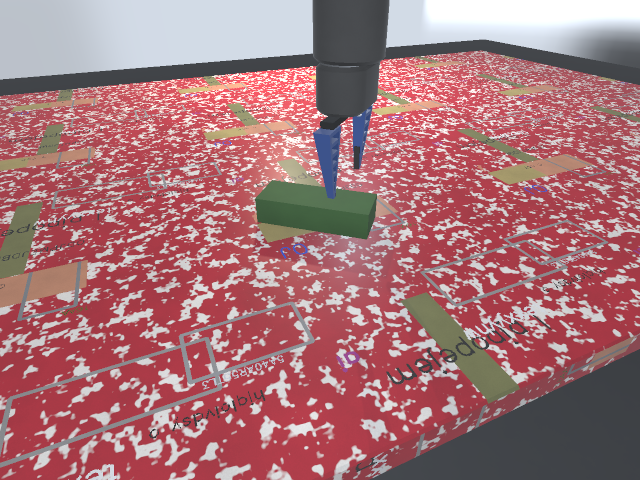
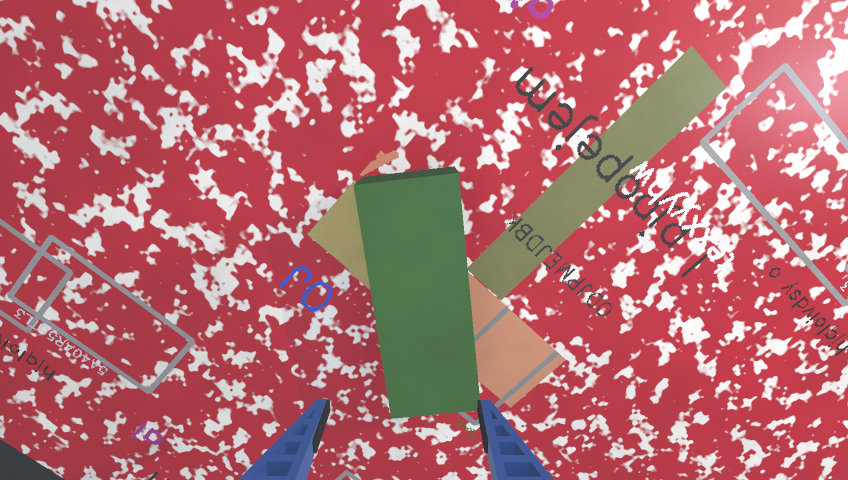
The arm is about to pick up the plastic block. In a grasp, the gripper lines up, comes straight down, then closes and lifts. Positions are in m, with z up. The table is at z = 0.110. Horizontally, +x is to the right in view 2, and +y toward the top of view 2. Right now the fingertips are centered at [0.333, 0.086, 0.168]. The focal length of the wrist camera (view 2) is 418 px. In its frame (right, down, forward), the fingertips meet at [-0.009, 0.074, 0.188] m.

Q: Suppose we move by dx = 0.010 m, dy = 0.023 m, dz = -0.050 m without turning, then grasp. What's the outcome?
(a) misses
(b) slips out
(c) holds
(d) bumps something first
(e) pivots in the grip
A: c

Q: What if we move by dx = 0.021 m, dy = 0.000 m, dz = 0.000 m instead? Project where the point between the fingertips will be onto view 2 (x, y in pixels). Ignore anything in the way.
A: [451, 405]

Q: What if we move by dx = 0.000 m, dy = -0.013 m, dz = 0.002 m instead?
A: [403, 433]
